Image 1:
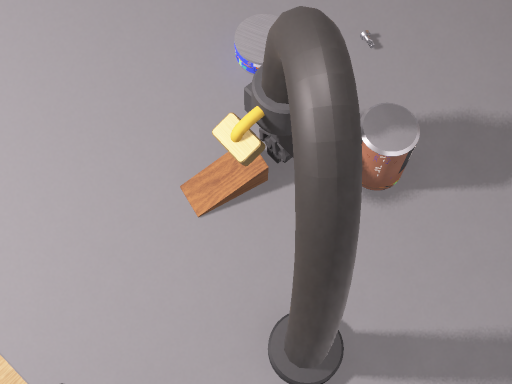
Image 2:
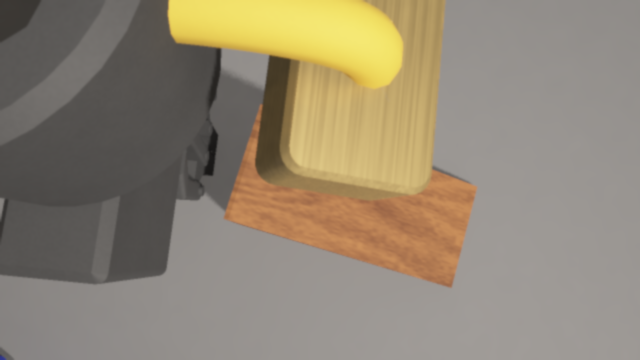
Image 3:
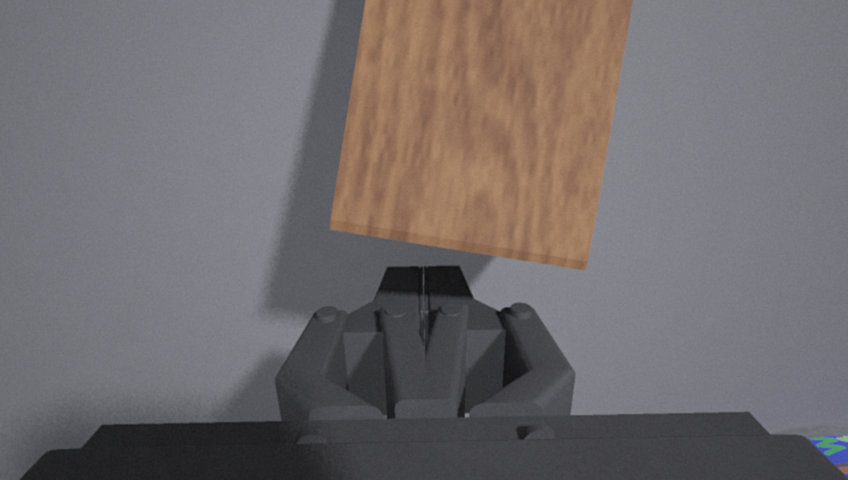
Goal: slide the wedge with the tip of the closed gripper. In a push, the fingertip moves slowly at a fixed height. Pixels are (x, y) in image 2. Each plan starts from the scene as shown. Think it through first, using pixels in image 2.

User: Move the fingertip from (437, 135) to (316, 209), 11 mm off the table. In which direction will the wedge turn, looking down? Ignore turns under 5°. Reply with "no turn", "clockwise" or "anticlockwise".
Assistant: Center of mass: (328, 193)
Looking along the push, its line passes 3 mm left of the center of mass.
The fingertip meets that side 42° from head-on, so it slides along it, and the force ends up left of the center of mass.
That turns it clockwise.
Answer: clockwise

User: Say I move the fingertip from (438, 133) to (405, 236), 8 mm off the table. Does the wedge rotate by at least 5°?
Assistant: Center of mass: (328, 193)
Looking along the push, its line passes 40 mm left of the center of mass.
Pushing on the left turns it clockwise.
Answer: Yes.
